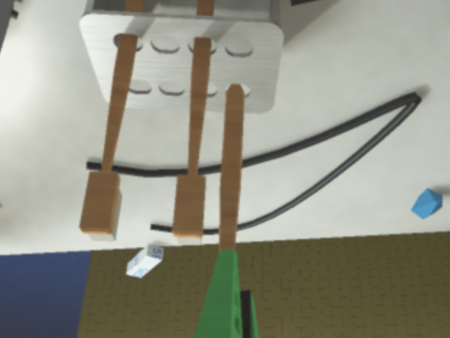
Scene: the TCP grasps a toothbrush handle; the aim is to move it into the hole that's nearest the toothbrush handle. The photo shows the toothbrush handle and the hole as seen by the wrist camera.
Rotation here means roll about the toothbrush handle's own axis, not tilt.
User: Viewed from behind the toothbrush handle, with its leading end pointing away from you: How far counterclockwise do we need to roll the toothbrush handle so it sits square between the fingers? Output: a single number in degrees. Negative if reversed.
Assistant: 19.0
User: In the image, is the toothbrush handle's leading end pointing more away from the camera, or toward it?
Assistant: Away
